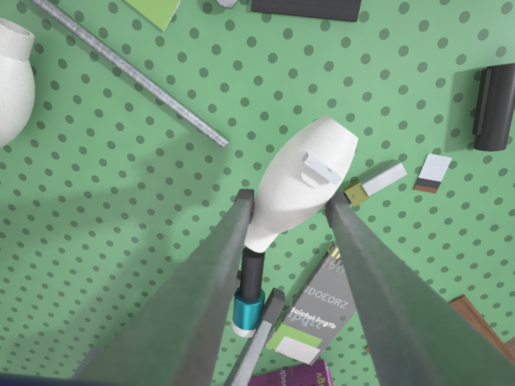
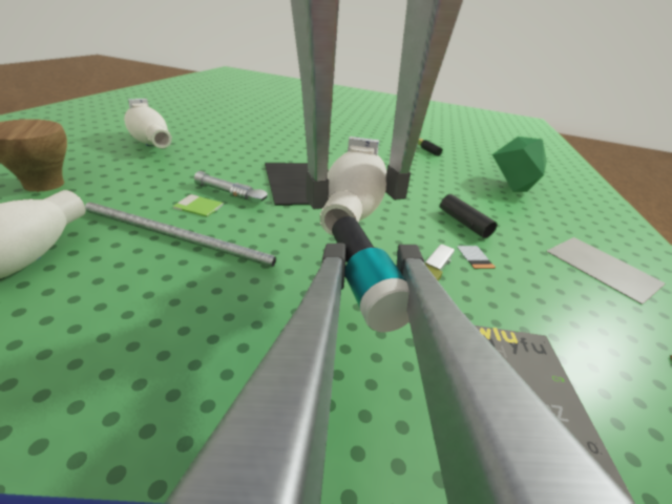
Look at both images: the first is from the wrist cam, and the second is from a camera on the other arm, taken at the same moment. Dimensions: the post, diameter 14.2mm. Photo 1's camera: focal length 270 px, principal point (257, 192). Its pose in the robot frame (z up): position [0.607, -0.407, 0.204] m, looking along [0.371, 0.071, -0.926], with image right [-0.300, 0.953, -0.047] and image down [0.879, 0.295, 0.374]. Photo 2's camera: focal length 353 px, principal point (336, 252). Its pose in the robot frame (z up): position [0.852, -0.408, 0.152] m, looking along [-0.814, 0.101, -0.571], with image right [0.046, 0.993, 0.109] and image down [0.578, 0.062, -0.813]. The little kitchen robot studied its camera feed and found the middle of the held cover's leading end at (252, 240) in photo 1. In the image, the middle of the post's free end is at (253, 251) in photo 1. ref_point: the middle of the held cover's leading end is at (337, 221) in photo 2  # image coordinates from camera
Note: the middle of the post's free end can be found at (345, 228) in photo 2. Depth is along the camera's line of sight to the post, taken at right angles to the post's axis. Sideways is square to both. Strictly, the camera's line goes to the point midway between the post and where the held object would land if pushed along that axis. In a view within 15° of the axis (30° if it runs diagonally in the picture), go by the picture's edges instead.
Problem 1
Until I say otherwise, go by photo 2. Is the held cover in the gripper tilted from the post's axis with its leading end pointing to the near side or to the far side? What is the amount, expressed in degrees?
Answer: Near side, 15 deg
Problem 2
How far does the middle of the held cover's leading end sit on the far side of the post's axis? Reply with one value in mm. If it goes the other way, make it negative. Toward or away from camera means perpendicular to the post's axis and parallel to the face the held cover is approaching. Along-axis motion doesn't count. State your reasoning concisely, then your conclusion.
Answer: Photo 2: leading end at (337, 221), post at (345, 228)
Photo 1: leading end at (252, 240), post at (253, 251)
Let g be the gap along the axis, d the offset away from photo 2's camera, and s the offset to the right in photo 2
s ≈ -1.4 mm
In photo 2 it looks 5.2 mm out along the axis: 0.58 g - 0.82 d - 0.01 s = 5.2
In photo 1 it looks 6.7 mm out along the axis: 0.84 g + 0.46 d - 0.29 s = 6.7
Solving: g = 7.9 mm, d = -0.7 mm
Answer: -0.7
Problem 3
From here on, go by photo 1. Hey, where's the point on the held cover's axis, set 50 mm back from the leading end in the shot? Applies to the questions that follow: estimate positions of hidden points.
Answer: (302, 177)
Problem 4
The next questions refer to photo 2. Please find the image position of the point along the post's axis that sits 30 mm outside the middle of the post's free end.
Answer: (330, 202)
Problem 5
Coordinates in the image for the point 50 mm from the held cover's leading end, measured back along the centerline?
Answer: (356, 183)
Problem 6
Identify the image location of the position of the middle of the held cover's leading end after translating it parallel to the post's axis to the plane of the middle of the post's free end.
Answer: (342, 229)
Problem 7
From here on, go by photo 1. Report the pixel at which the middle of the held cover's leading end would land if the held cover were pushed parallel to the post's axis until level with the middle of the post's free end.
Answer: (251, 251)
